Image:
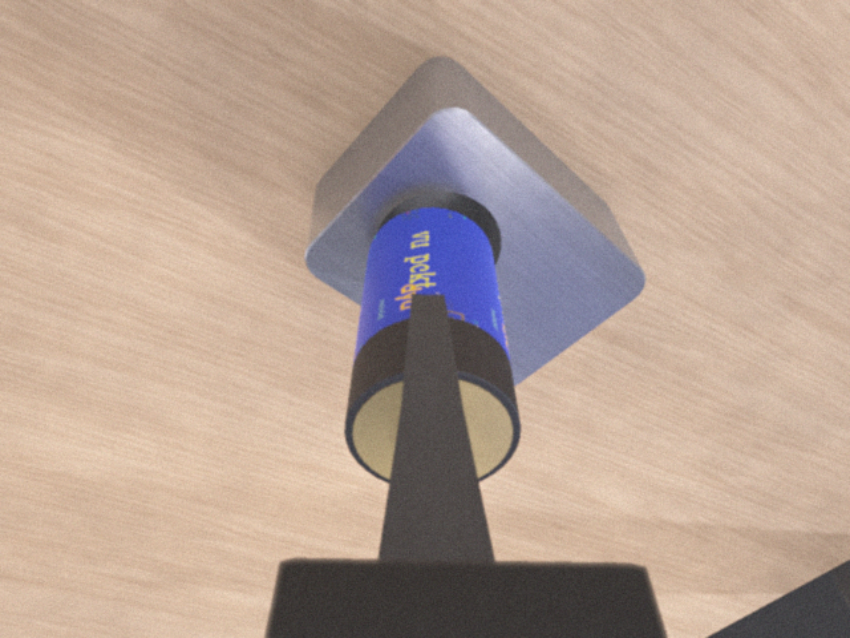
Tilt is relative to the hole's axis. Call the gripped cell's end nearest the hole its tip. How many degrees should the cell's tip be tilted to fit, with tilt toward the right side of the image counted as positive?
-3°
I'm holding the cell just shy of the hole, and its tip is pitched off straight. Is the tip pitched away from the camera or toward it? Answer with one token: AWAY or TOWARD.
AWAY
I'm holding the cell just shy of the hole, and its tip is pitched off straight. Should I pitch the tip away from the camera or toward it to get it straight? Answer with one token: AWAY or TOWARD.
TOWARD
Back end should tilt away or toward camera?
away
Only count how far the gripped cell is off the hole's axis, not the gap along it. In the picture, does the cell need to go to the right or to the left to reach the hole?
It needs to go to the right.
